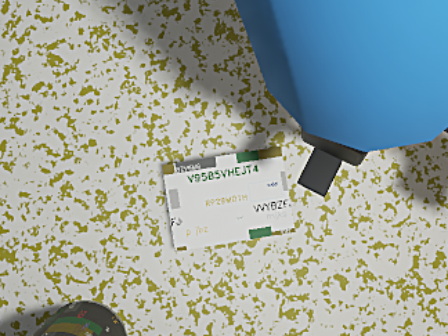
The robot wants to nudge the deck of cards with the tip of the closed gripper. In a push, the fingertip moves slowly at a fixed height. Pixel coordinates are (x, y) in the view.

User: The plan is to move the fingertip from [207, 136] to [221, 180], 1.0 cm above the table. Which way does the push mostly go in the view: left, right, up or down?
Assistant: down

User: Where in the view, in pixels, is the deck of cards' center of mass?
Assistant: [227, 197]

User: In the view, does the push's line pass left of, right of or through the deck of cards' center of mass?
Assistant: Through it

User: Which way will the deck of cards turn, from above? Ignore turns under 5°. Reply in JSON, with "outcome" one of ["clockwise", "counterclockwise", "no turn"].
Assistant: {"outcome": "no turn"}
